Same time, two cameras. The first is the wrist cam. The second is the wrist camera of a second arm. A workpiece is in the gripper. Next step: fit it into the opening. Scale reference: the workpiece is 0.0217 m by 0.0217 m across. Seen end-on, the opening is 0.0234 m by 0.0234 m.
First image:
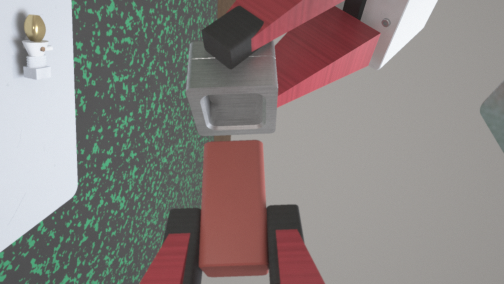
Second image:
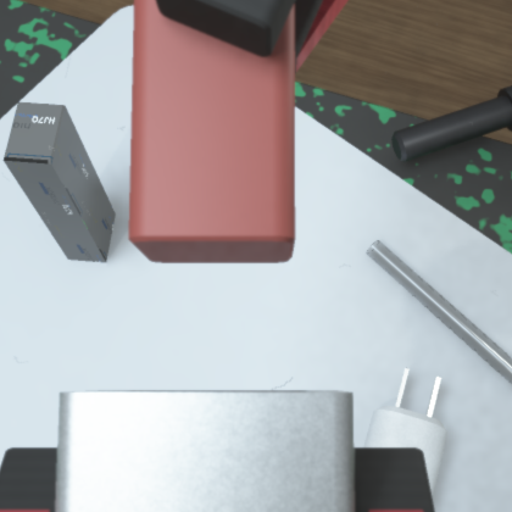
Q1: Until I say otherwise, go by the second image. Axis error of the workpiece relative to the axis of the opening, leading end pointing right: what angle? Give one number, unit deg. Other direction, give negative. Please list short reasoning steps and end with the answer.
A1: Leading end at (215, 253)
30 mm back along its center line: (217, 46)
If it were straight, that would be at (217, 46)
The difference has a component of 0.0 px left
At about 6.98 px/mm, that's 0.0 / 6.98 = 0.0 mm
Its tail end leans asin(0.0 / 30) = 0° that way
Answer: 0
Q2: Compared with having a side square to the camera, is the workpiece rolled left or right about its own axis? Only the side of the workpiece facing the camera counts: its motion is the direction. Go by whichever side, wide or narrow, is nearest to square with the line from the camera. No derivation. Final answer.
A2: Left
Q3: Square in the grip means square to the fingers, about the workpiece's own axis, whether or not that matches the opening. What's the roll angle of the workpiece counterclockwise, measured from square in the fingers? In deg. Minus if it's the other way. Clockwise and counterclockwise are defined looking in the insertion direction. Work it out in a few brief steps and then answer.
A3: Across its leading end, its midline runs from (141, 253) to (289, 253)
Square in the fingers, that would run from (141, 253) to (289, 253)
So it's rolled about 0°
Answer: 0
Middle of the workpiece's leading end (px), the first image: (234, 153)
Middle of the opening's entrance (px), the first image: (234, 113)
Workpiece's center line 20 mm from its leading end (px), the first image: (235, 203)
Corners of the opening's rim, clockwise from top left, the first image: (202, 97), (262, 94), (262, 127), (210, 129)
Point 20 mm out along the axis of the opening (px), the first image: (234, 156)
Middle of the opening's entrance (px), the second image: (214, 390)
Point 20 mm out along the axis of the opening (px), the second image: (215, 245)
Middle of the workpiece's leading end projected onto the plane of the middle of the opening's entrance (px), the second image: (214, 390)
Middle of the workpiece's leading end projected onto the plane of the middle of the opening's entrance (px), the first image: (234, 113)
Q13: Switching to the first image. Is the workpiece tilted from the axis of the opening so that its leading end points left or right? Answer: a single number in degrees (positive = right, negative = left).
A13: 0
